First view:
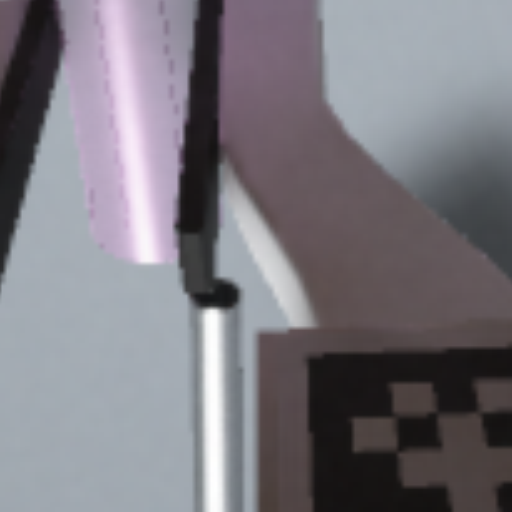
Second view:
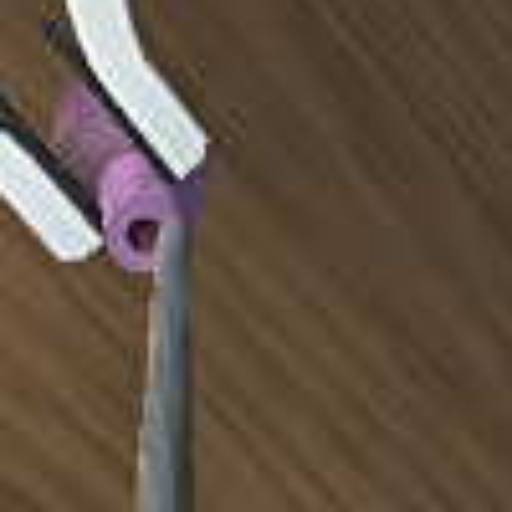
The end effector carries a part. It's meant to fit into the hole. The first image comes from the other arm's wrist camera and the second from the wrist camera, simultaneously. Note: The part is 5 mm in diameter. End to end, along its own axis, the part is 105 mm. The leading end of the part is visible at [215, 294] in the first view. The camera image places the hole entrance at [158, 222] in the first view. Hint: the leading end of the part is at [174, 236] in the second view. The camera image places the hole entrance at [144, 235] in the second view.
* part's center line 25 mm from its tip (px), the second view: [172, 288]
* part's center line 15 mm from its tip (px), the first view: [217, 418]
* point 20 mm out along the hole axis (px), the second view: [152, 271]
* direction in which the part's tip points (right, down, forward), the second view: [-0.05, -0.45, 0.89]
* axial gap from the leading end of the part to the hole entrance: 9.2 mm
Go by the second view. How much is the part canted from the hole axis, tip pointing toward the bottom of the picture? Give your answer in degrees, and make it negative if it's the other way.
-0.4
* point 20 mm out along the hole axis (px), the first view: [180, 389]
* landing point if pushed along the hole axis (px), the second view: [170, 220]
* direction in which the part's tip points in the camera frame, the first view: [-0.01, -0.93, -0.38]
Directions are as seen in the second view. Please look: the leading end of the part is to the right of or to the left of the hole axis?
right
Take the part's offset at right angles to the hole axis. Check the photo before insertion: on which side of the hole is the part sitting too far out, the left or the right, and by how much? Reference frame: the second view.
The right, 4.0 mm
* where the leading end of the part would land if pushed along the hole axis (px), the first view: [206, 214]
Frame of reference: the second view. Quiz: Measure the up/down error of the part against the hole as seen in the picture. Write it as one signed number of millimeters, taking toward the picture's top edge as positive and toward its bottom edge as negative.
+2.0 mm
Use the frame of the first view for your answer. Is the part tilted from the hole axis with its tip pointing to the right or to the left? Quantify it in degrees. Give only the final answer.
right, 4.6°
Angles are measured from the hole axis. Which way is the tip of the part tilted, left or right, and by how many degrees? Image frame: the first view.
Right, 4.6 degrees
